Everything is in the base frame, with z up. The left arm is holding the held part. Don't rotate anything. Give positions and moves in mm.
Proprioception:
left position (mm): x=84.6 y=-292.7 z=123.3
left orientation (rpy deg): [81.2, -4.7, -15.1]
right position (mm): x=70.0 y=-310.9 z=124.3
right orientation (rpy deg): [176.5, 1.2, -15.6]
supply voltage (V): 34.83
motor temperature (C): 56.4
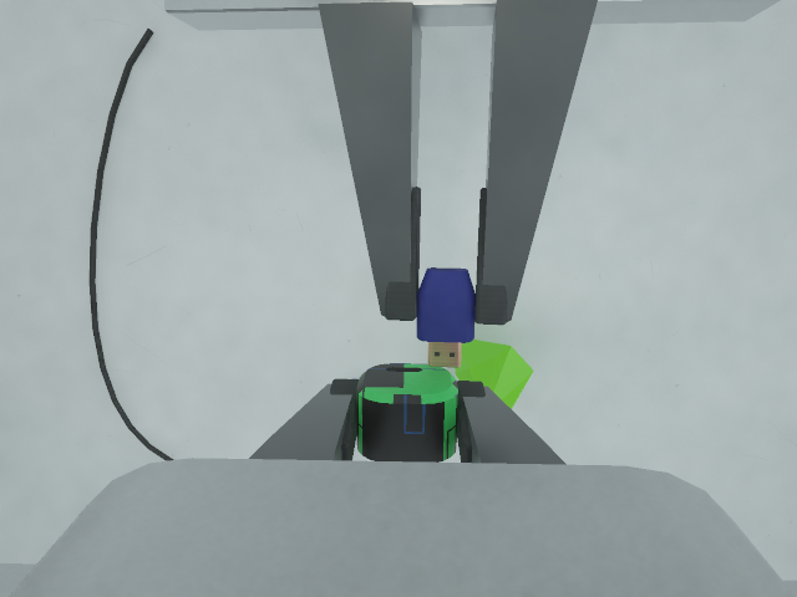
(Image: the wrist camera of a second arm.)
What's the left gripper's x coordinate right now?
84.6 mm
